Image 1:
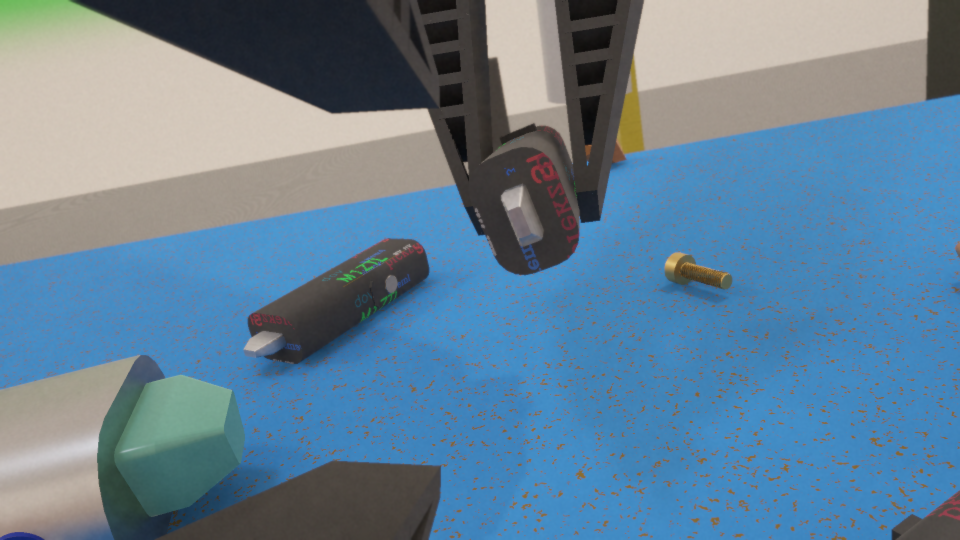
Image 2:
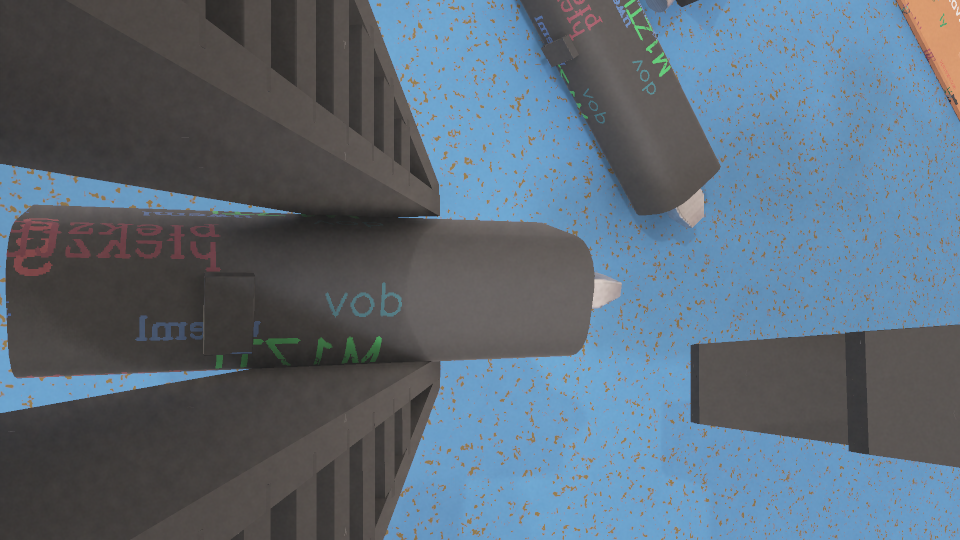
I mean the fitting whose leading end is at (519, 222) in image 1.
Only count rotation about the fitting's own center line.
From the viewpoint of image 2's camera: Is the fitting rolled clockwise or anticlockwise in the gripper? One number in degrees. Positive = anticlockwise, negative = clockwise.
-14
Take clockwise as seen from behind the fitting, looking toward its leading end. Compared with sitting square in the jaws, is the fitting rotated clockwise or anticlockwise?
clockwise
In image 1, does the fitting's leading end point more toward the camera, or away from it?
toward
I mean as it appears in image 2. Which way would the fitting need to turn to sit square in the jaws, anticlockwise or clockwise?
anticlockwise
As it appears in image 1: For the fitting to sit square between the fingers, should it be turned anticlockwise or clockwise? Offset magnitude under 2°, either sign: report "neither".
clockwise
